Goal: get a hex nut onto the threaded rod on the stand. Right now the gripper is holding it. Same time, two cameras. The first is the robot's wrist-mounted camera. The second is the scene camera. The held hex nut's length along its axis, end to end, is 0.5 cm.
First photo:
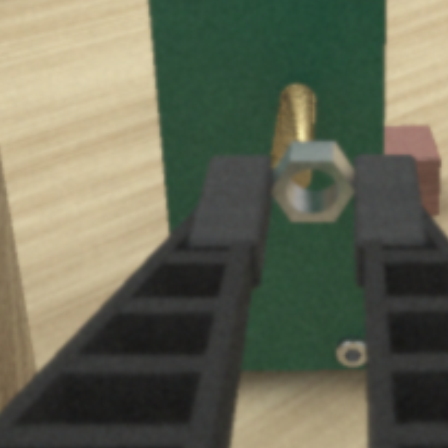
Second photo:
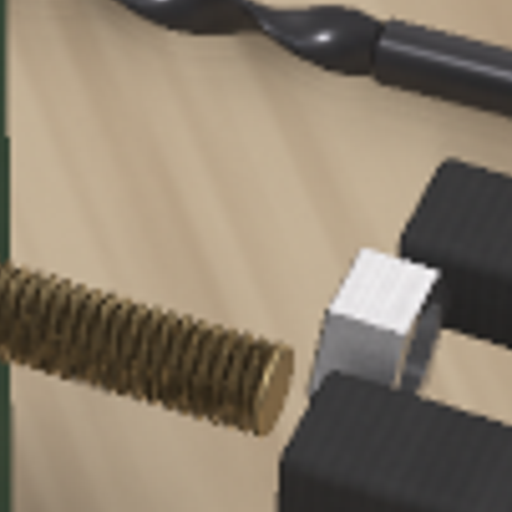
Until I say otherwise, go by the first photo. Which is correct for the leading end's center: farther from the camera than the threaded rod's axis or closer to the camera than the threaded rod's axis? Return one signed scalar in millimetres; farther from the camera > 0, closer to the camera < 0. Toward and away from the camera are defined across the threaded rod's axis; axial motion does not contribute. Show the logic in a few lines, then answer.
The first photo: leading end at (313, 170), threaded rod at (290, 177)
The second photo: leading end at (337, 333), threaded rod at (278, 392)
Let g be the gap along the axis, d the offset away from the first photo's camera, and s the offset to the right in the first photo
s ≈ 3.2 mm
In the first photo it looks -1.2 mm out along the axis: 0.54 g + 0.84 d - 0.02 s = -1.2
In the second photo it looks 2.4 mm out along the axis: 0.97 g + 0.16 d + 0.17 s = 2.4
Solving: g = 2.4 mm, d = -2.9 mm
So: -2.9

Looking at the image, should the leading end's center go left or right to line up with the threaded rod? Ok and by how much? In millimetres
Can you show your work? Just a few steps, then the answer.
Leading end at (313, 170), threaded rod at (290, 177)
Gap along the axis ≈ 2.4 mm
Pushed straight on, it lands at (314, 160)
Its miss has a component of 22.9 px right
Scale that way ≈ 7.14 px/mm
Offset = 22.9 / 7.14 = 3.2 mm
So: left, 3.2 mm
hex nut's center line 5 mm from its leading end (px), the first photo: (312, 191)
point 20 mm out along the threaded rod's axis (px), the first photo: (281, 270)
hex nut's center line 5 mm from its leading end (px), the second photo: (416, 358)
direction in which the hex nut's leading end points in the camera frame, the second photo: [-0.95, -0.28, 0.17]
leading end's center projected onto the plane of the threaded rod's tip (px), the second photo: (300, 322)
